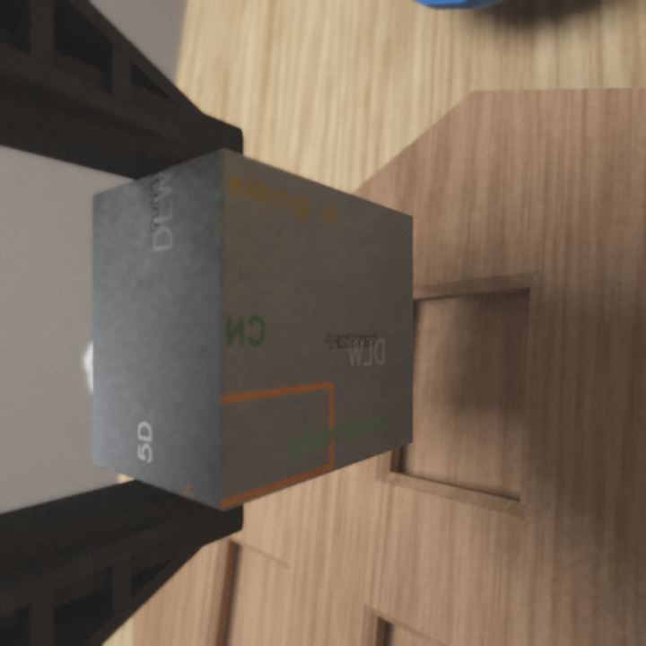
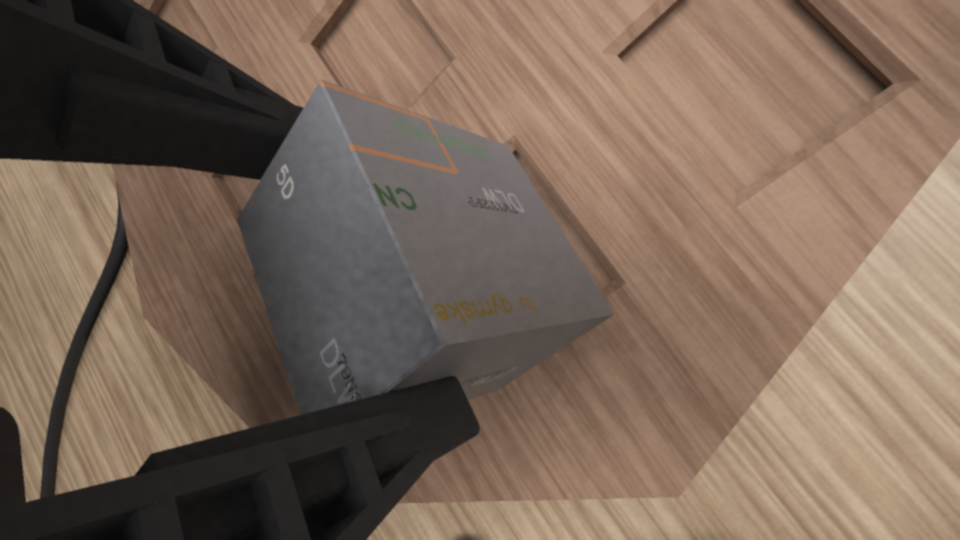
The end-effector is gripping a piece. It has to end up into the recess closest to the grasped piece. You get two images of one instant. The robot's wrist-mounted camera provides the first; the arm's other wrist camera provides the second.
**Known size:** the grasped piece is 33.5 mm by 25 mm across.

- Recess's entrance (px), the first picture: [448, 385]
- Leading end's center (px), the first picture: [346, 329]
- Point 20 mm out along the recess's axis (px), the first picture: [377, 373]
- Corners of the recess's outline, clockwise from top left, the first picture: [398, 297], [524, 284], [514, 502], [383, 472]
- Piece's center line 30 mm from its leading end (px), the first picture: [194, 329]
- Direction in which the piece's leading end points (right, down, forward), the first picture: [0.63, 0.00, 0.78]
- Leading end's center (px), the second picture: [504, 268]
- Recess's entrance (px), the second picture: [512, 251]
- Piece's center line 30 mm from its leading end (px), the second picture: [360, 267]
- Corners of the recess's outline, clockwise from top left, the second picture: [427, 225], [512, 147], [612, 280], [511, 351]
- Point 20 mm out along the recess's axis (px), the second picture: [471, 253]
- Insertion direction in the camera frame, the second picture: [0.43, -0.06, 0.90]
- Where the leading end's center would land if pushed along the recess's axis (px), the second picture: [546, 262]
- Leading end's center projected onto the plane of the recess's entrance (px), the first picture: [429, 350]
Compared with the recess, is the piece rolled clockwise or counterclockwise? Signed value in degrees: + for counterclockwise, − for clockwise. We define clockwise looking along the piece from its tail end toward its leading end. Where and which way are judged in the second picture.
-1.3
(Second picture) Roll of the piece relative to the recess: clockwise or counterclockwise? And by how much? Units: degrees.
Clockwise, 1.3°
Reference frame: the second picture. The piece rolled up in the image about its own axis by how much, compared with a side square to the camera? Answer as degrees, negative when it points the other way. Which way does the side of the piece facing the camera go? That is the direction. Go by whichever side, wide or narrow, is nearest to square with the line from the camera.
34.8
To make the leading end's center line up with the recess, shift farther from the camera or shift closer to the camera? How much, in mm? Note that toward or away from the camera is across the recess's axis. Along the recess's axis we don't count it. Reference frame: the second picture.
Farther, 7.6 mm
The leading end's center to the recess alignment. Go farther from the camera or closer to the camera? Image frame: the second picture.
Farther
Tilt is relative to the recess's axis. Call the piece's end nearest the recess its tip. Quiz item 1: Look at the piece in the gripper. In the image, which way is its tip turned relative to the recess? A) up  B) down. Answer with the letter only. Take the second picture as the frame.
B
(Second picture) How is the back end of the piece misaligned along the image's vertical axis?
Tilted up
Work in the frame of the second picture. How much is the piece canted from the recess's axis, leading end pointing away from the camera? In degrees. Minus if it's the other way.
-12.9
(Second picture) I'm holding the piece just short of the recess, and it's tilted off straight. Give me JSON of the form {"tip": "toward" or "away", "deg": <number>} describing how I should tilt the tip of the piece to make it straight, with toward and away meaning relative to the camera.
{"tip": "away", "deg": 12.9}
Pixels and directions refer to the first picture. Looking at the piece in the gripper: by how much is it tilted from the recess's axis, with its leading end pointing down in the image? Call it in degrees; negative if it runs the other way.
-8.8
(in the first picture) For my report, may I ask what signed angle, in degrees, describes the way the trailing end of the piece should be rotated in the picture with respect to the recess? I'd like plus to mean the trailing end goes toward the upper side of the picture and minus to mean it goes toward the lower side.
+8.8°
